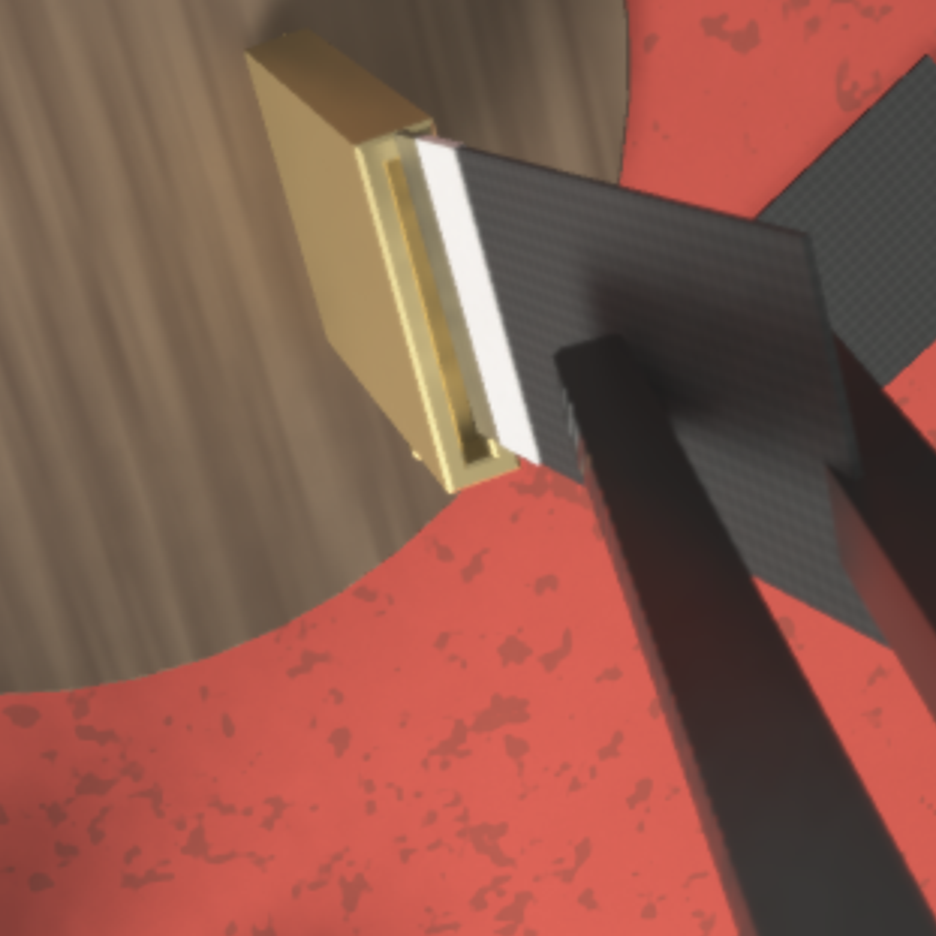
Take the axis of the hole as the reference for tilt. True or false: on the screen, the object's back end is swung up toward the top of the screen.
True
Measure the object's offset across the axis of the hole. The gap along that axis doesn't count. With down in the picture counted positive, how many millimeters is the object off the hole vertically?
-2.9 mm
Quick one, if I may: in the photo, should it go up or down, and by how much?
Down, 2.9 mm
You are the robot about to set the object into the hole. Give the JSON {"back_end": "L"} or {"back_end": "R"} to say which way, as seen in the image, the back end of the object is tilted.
{"back_end": "R"}
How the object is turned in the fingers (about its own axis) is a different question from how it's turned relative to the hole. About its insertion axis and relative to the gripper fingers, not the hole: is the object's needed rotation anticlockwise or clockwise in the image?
clockwise
